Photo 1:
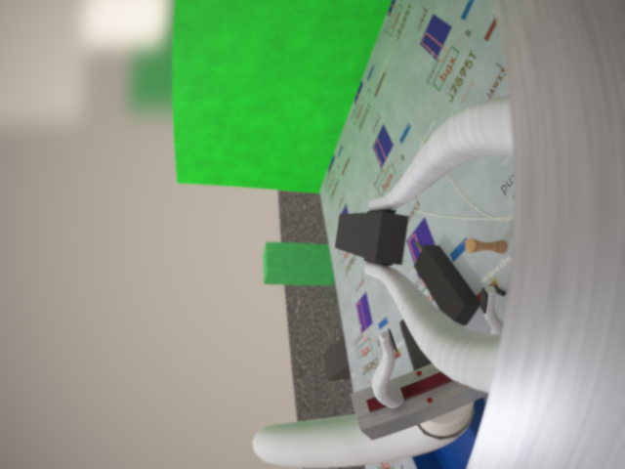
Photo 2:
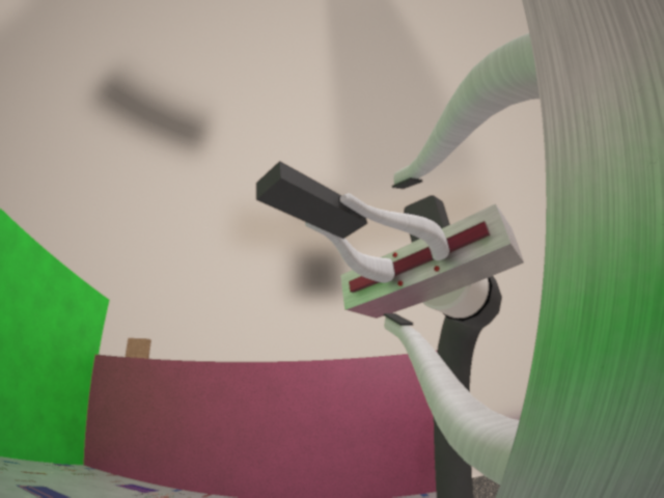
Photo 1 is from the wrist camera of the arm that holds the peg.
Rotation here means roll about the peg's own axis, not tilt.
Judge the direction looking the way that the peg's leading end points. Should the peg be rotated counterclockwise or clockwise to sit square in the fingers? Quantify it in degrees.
counterclockwise, 4°

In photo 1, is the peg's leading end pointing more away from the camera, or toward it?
away
